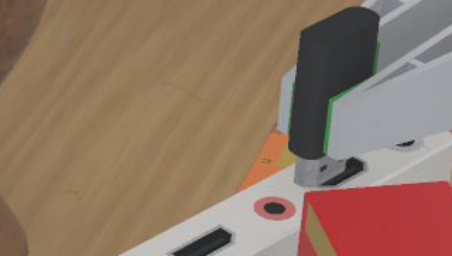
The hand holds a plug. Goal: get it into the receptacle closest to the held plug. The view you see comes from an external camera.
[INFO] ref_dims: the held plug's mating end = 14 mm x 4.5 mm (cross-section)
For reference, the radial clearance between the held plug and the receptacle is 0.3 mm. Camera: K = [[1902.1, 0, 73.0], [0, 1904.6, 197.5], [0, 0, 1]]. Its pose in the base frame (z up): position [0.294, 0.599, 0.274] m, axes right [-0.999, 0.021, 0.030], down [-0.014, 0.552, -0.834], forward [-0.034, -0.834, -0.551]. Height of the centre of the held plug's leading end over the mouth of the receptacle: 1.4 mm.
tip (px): [322, 175]
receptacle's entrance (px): [339, 173]
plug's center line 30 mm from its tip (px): [337, 54]
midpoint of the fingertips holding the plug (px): [309, 118]
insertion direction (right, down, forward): [-0.03, 0.83, 0.55]
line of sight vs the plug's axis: 58°
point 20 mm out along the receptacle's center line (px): [350, 94]
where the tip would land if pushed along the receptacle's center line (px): [321, 181]

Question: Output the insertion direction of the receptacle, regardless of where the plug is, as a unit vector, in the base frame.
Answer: [0.00, 0.00, -1.00]

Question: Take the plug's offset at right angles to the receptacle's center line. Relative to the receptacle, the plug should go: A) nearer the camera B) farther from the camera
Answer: B

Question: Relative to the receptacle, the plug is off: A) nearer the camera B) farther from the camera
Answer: A

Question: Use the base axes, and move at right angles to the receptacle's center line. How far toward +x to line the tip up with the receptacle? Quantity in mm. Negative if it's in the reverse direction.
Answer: -4.5

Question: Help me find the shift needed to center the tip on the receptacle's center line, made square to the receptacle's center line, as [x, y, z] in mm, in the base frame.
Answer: [-4.5, -3.3, 0.0]

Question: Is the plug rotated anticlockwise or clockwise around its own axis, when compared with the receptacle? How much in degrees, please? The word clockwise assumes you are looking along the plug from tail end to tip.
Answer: anticlockwise, 1°
